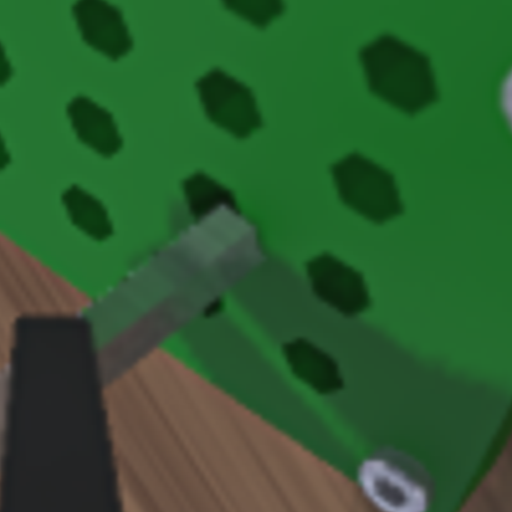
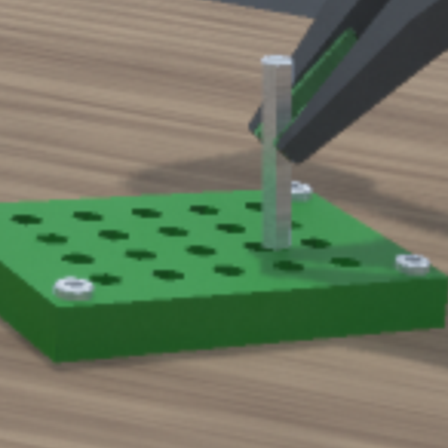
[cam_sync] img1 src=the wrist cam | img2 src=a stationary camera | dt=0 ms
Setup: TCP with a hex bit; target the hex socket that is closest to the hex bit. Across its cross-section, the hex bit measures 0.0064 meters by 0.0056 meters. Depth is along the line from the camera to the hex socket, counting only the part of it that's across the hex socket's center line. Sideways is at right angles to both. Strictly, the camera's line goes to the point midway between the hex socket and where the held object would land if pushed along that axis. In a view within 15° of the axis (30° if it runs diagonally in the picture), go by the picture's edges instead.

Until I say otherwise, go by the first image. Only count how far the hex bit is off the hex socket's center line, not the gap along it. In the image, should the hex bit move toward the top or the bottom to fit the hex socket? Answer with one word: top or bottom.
top

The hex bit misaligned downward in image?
Yes

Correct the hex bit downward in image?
No

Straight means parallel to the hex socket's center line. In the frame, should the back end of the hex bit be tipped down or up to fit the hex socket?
down

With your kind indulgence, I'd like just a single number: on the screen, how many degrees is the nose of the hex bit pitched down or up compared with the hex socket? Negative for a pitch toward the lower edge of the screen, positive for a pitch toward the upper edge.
-5°
